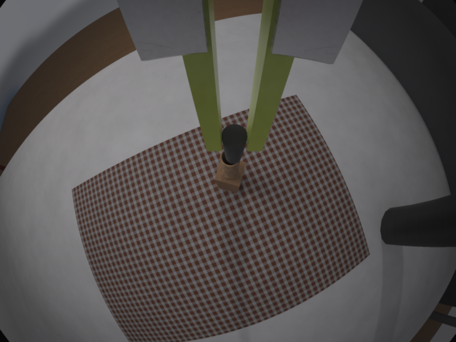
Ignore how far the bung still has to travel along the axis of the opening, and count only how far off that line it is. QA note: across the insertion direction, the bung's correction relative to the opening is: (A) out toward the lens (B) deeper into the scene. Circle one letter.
B

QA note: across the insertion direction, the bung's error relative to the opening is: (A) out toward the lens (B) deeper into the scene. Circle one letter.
A

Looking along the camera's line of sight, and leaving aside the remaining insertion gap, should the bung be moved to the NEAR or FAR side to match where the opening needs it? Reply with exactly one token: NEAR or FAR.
FAR

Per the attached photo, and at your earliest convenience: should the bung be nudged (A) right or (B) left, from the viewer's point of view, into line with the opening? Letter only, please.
B
